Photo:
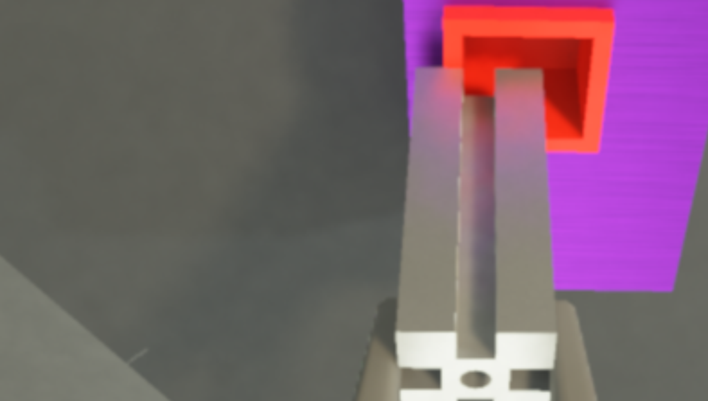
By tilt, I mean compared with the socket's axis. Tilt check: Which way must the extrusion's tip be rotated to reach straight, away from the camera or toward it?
The tip must be rotated 2° away from the camera.
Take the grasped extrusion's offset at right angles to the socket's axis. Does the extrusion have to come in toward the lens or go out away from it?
in
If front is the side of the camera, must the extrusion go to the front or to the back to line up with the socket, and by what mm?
To the front, 5.1 mm.
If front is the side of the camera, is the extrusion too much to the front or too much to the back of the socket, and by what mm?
Too much to the back, 5.1 mm.
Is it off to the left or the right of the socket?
left
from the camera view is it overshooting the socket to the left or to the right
to the left
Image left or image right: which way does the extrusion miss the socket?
Image left
